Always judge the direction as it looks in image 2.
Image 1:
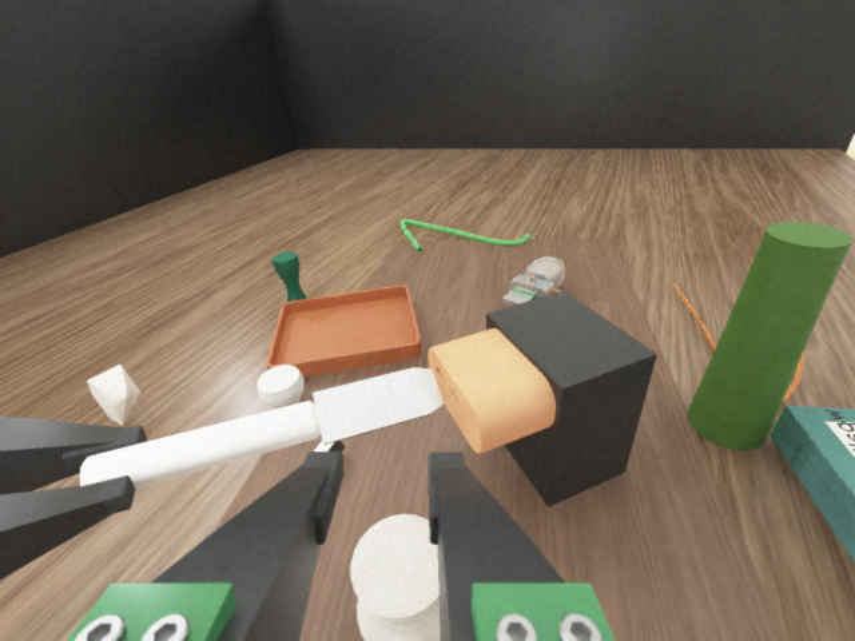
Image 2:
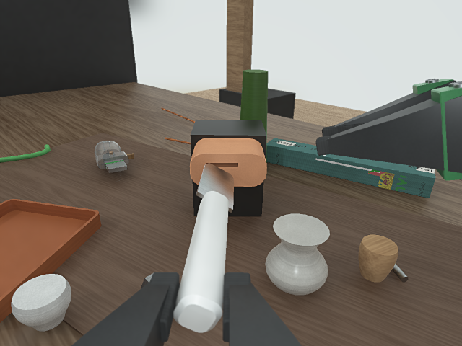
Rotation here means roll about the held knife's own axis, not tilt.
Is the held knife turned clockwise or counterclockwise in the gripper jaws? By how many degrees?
28° clockwise
